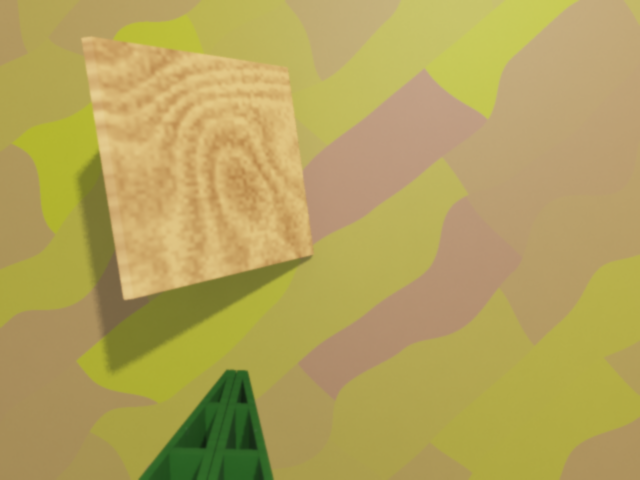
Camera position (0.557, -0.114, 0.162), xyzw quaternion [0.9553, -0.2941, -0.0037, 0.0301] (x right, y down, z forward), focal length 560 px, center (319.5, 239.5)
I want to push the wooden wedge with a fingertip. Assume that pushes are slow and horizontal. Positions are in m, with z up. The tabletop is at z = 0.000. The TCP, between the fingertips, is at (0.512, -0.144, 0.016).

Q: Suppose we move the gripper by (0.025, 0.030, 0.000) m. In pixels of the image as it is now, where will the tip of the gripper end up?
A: (249, 250)

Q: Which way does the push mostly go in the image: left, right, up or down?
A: up

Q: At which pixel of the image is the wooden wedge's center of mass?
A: (202, 171)

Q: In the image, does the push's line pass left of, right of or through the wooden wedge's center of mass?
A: Right of it

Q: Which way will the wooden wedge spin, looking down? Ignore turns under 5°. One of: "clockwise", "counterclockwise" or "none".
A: counterclockwise
